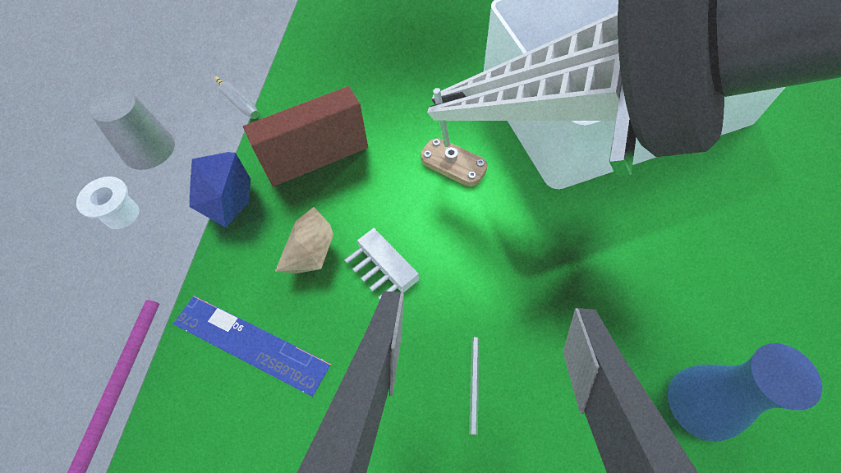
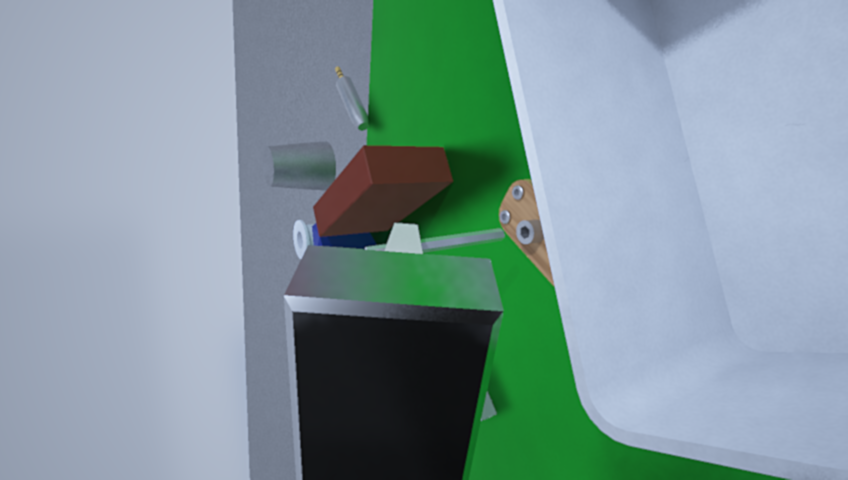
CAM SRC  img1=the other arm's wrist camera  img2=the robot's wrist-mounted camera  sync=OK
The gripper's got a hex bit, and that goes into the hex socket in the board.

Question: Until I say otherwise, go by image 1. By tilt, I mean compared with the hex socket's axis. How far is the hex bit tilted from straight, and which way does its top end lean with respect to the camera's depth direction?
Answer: 4 degrees, top end toward the camera
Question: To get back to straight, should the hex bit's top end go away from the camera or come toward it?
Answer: Away
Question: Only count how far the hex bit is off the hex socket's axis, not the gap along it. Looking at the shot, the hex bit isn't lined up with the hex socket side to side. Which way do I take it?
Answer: Right
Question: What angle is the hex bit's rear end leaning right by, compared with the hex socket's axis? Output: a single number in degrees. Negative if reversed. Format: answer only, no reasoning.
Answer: -8
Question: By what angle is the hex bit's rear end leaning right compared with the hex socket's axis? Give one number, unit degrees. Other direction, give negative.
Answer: -8
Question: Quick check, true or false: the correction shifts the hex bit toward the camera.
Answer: False
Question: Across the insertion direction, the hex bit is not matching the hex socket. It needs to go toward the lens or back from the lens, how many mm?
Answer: Back from the lens, 0.6 mm.
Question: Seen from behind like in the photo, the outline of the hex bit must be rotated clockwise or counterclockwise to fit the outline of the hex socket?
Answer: clockwise
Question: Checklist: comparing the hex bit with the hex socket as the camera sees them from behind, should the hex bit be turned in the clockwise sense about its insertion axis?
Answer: Yes
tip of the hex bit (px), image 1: (447, 144)
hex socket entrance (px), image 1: (451, 152)
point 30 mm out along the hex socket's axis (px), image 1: (453, 120)
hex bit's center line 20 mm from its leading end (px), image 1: (443, 124)
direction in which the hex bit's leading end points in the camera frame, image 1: [0.16, 0.42, 0.89]
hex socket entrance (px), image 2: (524, 232)
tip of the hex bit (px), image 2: (501, 234)
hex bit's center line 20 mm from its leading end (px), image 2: (451, 241)
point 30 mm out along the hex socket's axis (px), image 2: (457, 240)
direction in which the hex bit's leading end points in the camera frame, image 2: [0.90, -0.13, 0.41]
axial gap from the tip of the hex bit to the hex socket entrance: 8.3 mm
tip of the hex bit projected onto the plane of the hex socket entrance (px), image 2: (518, 232)
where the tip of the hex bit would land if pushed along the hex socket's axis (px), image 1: (446, 153)
